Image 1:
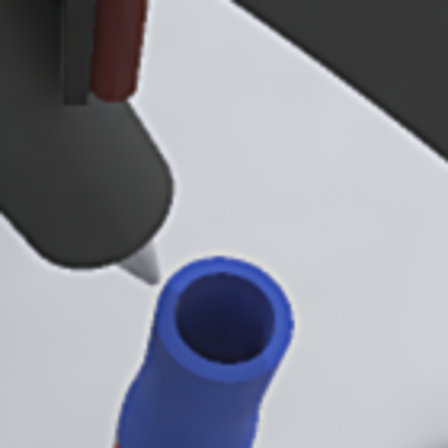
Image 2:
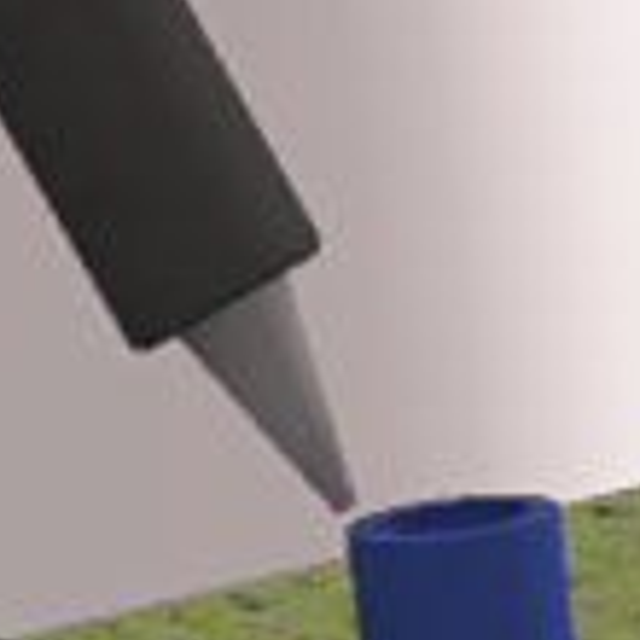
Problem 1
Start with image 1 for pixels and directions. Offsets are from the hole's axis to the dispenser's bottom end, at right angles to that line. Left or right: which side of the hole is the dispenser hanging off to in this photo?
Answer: left
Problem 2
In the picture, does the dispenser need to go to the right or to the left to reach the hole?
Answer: It needs to go to the right.
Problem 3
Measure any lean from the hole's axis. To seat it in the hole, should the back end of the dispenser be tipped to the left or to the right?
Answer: right
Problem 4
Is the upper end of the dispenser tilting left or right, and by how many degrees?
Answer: Left, 23 degrees
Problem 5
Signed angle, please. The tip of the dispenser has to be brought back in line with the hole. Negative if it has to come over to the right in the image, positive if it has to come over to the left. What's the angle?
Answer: 23°
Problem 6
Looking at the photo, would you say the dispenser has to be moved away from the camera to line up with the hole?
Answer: No
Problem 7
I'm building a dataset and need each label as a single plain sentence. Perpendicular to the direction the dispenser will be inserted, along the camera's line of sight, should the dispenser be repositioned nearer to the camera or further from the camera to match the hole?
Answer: It should be repositioned nearer to the camera.
